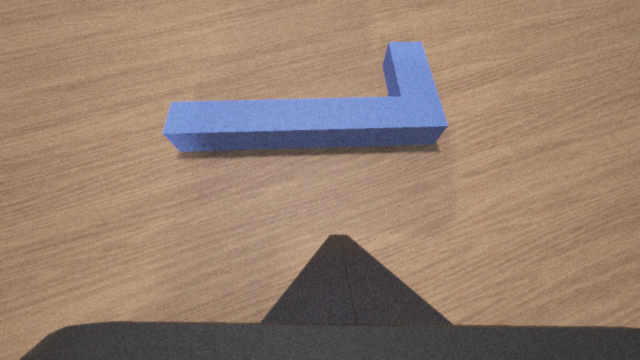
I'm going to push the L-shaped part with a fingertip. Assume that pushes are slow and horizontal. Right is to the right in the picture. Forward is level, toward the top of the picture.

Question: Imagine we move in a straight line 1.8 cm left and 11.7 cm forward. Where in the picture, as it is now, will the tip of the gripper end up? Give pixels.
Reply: (307, 73)

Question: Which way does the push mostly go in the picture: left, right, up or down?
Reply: up

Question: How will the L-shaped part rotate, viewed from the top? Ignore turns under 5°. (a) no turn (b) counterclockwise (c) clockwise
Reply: c
